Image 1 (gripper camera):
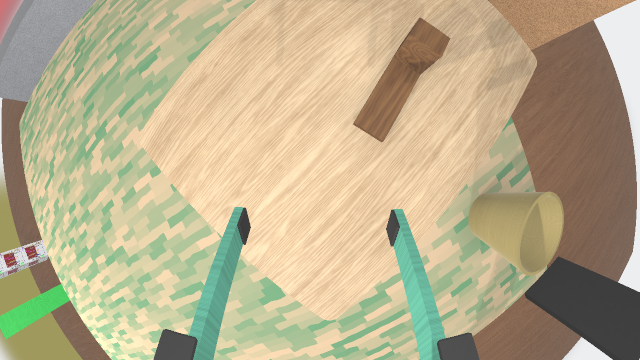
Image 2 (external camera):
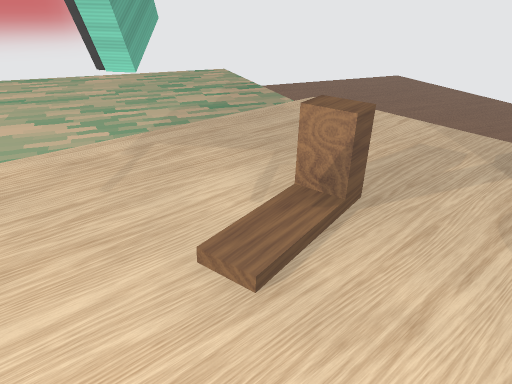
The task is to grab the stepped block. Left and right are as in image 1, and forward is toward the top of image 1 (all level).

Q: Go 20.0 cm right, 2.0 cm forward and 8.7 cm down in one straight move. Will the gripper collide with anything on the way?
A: Yes
